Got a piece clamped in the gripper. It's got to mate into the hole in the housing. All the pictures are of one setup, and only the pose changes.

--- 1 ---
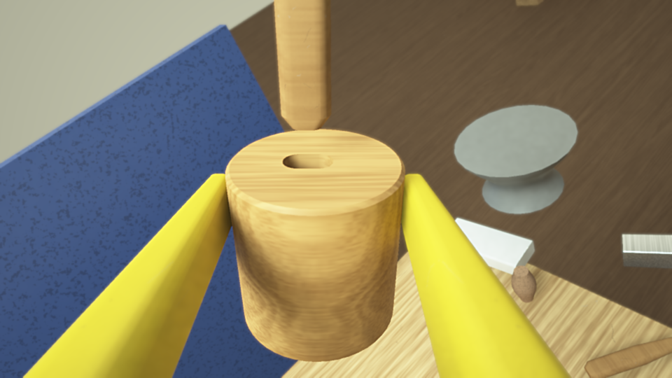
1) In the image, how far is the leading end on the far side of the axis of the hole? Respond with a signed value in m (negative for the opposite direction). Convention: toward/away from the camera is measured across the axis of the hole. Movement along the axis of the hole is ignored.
0.0000
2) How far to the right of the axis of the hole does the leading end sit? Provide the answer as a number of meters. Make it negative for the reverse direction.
0.0000
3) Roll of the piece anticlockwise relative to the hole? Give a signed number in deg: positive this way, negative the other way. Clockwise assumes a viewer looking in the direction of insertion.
0
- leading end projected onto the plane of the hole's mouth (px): (307, 161)
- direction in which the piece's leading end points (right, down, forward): [0.00, 0.86, 0.51]

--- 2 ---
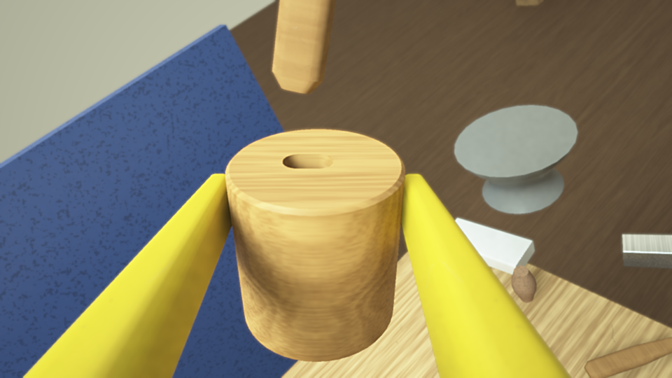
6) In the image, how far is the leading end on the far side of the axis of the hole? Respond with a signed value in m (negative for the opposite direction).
-0.0007
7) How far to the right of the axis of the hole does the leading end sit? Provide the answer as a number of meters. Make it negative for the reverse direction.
-0.0026
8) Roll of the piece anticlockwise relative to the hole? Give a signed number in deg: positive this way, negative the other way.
-12
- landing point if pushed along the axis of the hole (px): (299, 162)
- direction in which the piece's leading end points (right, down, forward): [-0.17, 0.90, 0.41]

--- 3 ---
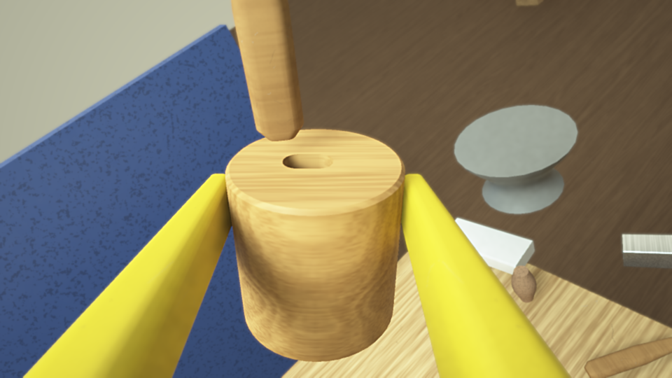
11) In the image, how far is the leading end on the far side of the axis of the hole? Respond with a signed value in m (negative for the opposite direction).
0.0050
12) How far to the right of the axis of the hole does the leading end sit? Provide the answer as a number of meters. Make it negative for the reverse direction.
-0.0074
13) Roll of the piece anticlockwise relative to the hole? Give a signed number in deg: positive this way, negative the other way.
6
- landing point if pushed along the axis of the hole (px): (283, 154)
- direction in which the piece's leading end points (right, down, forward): [0.07, 0.78, 0.62]

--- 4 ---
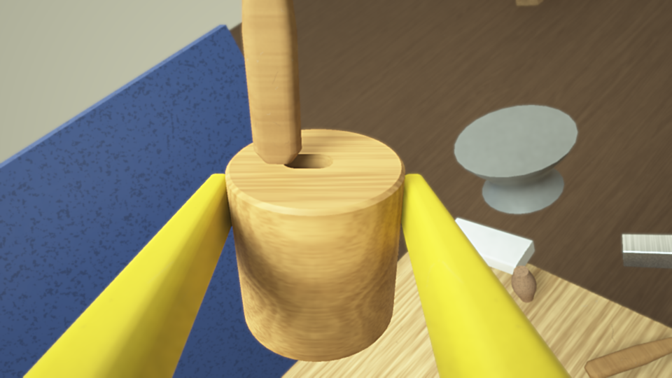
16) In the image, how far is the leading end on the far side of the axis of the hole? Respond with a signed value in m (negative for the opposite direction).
0.0012
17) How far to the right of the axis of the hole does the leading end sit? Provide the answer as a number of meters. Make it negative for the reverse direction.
-0.0088
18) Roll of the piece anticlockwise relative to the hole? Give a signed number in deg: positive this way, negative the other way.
-1
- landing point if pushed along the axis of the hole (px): (278, 160)
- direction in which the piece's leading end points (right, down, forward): [0.00, 0.86, 0.51]

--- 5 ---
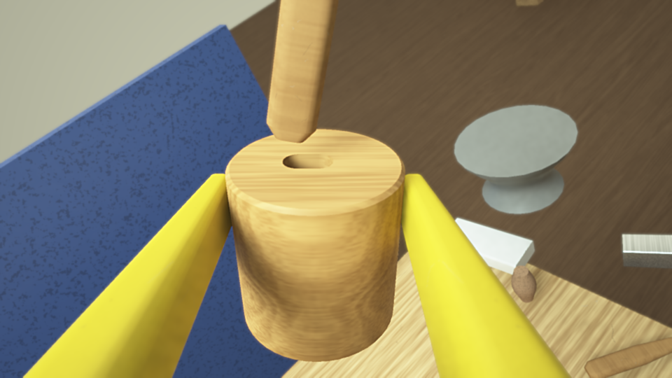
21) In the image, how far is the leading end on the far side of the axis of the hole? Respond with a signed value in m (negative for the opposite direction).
-0.0014
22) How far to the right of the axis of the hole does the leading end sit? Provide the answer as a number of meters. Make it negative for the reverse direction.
-0.0051
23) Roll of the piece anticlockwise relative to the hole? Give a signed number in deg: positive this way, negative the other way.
1
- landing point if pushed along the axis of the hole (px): (291, 163)
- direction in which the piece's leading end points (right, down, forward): [-0.18, 0.87, 0.46]

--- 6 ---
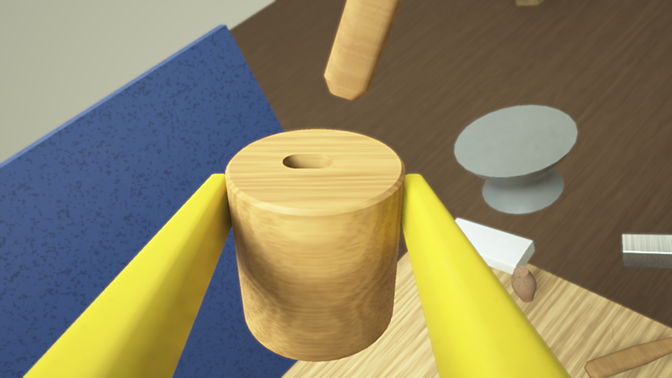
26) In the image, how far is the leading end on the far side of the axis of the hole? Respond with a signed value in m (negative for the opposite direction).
0.0100
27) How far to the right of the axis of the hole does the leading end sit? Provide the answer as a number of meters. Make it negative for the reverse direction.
0.0108
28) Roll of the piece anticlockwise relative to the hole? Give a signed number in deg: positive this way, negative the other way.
0
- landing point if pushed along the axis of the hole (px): (342, 146)
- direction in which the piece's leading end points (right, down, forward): [-0.30, 0.81, 0.50]

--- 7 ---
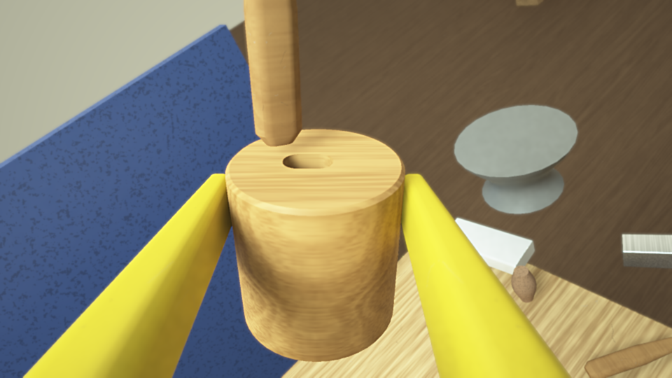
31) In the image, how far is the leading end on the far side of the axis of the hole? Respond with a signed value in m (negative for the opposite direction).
0.0055
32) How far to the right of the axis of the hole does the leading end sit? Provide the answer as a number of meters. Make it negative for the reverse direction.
-0.0082
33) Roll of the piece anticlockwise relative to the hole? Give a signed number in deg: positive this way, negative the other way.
24
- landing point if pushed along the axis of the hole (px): (280, 154)
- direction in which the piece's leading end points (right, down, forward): [0.00, 0.86, 0.51]

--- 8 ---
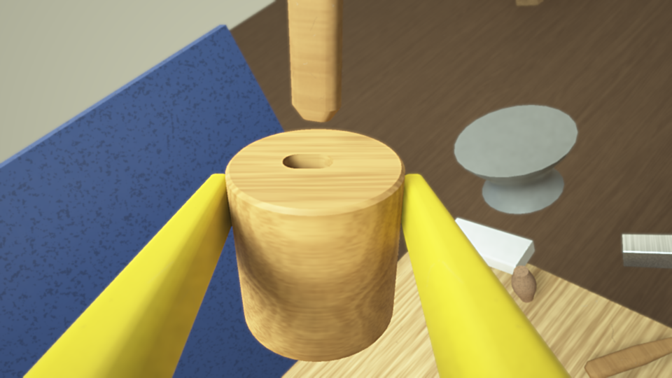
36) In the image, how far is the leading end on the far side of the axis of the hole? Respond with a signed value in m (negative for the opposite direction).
-0.0002
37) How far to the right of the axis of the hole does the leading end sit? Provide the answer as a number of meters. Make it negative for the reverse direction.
0.0029
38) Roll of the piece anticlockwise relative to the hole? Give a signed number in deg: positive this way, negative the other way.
-20
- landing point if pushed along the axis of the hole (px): (317, 161)
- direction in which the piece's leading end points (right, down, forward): [-0.01, 0.86, 0.51]
